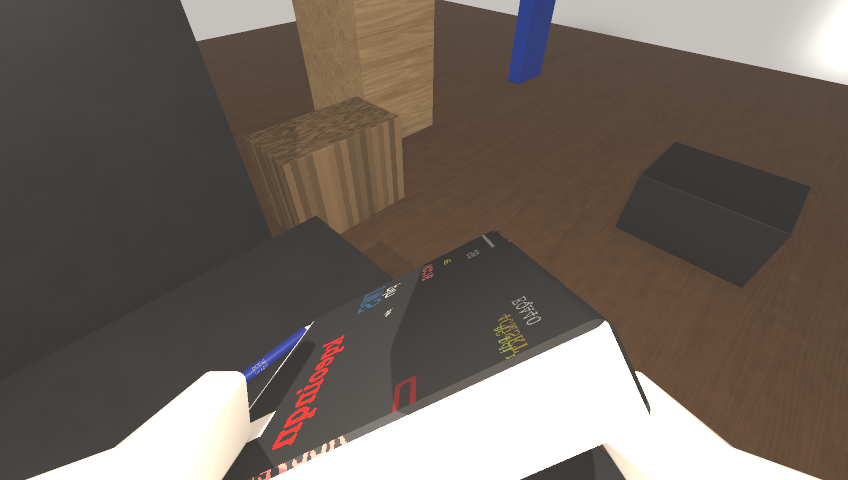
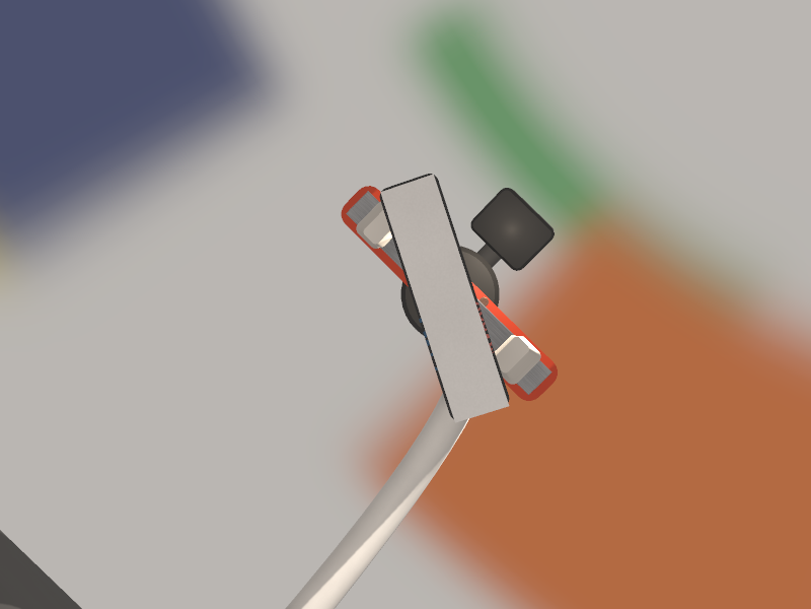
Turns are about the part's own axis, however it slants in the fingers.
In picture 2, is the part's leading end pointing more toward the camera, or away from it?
Toward
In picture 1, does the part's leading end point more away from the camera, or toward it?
Away
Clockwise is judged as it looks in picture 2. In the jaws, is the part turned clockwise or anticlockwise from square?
Clockwise
